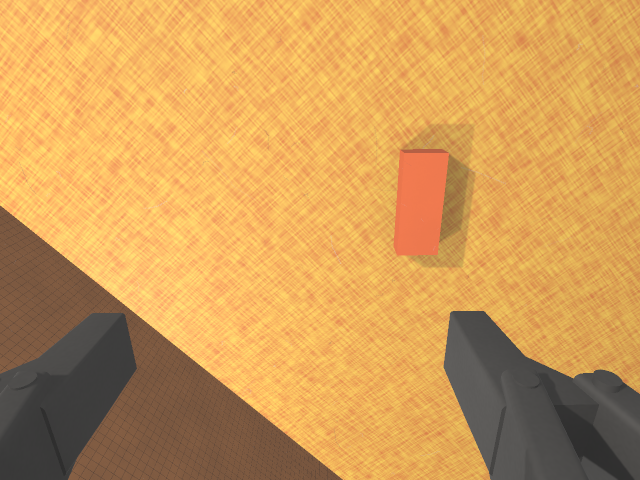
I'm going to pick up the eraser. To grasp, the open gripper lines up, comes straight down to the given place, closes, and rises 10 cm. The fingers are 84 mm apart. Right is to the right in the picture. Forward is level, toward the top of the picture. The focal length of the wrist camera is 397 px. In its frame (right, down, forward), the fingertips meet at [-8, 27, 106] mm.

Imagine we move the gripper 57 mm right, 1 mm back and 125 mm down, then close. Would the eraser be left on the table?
No.
